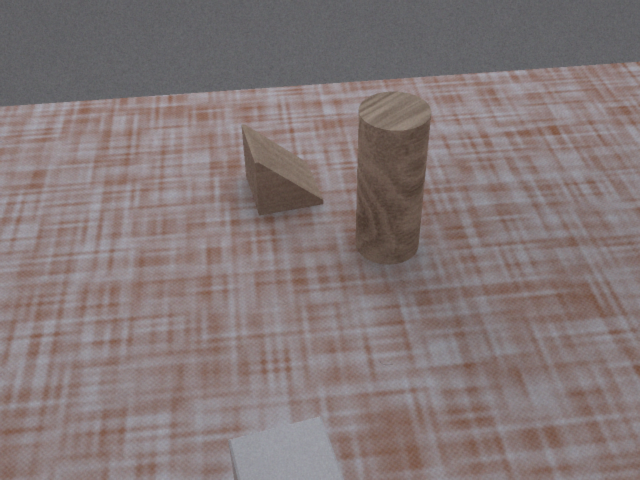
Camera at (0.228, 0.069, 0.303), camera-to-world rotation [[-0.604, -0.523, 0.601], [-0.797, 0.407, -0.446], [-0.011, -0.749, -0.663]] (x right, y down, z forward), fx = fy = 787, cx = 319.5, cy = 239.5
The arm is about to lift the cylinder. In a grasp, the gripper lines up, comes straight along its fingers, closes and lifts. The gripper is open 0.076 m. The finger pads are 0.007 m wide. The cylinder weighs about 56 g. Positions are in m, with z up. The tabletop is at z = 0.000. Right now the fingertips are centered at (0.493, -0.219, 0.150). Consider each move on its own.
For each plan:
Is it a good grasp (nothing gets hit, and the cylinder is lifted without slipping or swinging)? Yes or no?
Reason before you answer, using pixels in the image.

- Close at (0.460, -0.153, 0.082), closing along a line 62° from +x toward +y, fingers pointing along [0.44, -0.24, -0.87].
Open fingertips: (325, 151) and (477, 136)
Their height above the table: 0.082 m
Way in: clear.
The fingers overlap it by 0.003 m from their tips.
They only catch its edge, so the first finger pushes it aside.
Answer: No

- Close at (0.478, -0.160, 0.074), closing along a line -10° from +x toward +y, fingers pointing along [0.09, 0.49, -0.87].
Open fingertips: (351, 101) and (427, 176)
Their height above the table: 0.074 m
Way in: clear.
The fingers overlap it by 0.020 m from their tips.
Width at the pads: 0.035 m
Once gripped, the pads press on it head-on.
Weight: about 56 g
Center of mass: (390, 181)
The pads can hold that.
Answer: Yes

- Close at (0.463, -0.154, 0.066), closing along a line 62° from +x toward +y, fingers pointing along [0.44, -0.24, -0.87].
Open fingertips: (322, 174) and (469, 159)
Their height above the table: 0.066 m
Way in: clear.
The fingers overlap it by 0.010 m from their tips.
They meet a corner or a slope.
That's too steep for friction to hold.
Answer: No

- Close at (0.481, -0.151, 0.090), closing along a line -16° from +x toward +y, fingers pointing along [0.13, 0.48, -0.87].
Open fingertips: (341, 78) and (404, 155)
Their height above the table: 0.090 m
Way in: clear.
The fingers overlap it by 0.002 m from their tips.
They meet a corner or a slope.
That's too steep for friction to hold.
Answer: No

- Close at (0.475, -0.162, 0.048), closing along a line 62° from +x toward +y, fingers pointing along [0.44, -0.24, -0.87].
Open fingertips: (322, 185) and (461, 171)
Their height above the table: 0.048 m
Way in: clear.
The fingers overlap it by 0.038 m from their tips.
Width at the pads: 0.035 m
Once gripped, the pads press on it head-on.
Weight: about 56 g
Center of mass: (390, 181)
The pads can hold that.
Answer: Yes

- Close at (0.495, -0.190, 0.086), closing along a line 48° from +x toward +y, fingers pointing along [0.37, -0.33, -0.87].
Open fingertips: (338, 82) and (481, 87)
Their height above the table: 0.086 m
Way in: clear.
Between the pads: nothing. They close 0.006 m to the side of it.
Answer: No

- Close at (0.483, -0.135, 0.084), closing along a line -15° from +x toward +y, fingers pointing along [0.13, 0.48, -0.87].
Open fingertips: (314, 95) and (376, 175)
Their height above the table: 0.084 m
Way in: clear.
Between the pads: nothing. They close 0.003 m to the side of it.
Answer: No
